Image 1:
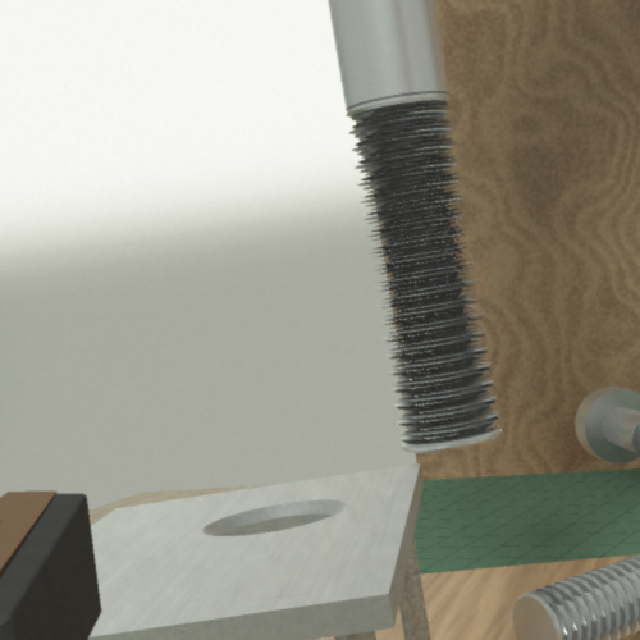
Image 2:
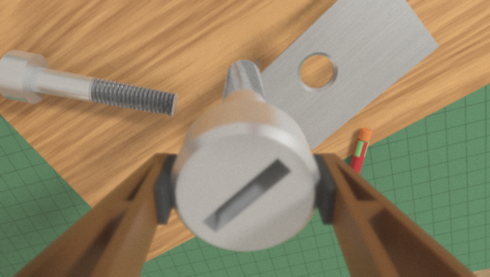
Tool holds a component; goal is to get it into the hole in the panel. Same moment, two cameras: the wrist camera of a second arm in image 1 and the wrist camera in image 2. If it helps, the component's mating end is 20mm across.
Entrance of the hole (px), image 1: [275, 517]
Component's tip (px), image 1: [452, 442]
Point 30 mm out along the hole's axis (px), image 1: [243, 339]
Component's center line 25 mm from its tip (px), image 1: [431, 312]
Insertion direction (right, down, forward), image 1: [0.15, 0.98, 0.14]
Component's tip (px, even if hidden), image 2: [243, 75]
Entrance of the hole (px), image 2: [317, 72]
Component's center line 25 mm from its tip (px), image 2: [243, 87]
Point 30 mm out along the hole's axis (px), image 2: [328, 86]
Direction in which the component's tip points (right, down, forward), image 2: [-0.01, -0.41, 0.91]
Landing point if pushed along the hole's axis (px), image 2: [243, 74]
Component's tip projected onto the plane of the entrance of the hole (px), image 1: [455, 460]
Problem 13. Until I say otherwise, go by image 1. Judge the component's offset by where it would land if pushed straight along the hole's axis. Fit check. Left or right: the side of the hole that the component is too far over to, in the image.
Right
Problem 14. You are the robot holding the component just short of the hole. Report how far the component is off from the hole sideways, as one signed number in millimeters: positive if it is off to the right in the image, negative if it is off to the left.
+33 mm
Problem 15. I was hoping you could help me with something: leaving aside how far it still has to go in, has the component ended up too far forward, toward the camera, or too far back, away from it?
back
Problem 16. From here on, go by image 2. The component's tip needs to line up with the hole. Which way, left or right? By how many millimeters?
44 mm right
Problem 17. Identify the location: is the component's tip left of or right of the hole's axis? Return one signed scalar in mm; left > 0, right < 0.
44
